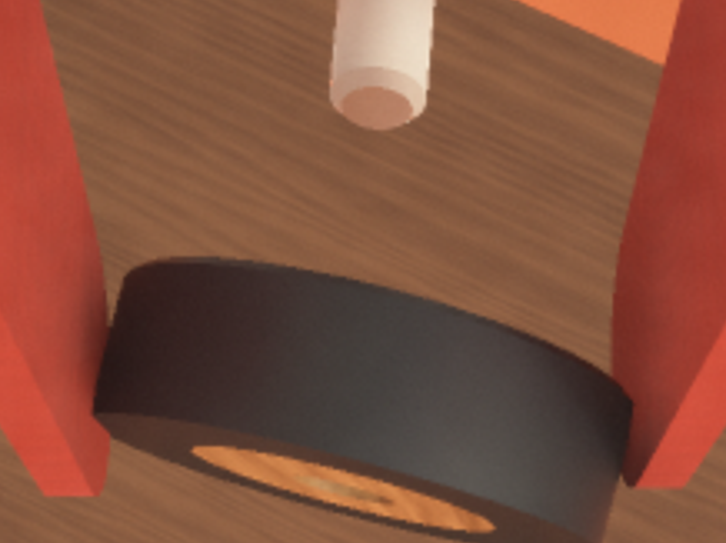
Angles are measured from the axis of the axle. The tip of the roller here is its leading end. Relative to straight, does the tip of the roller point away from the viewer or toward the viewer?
toward
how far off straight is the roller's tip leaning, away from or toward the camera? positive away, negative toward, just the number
-16°
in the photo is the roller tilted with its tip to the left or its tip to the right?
right
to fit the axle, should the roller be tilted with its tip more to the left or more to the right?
left
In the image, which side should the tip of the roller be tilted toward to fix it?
Left
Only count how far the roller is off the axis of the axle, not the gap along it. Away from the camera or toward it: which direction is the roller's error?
Toward the camera.
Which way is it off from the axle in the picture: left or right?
Right
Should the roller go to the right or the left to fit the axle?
It should go to the left.
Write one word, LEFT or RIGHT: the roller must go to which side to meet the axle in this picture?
LEFT
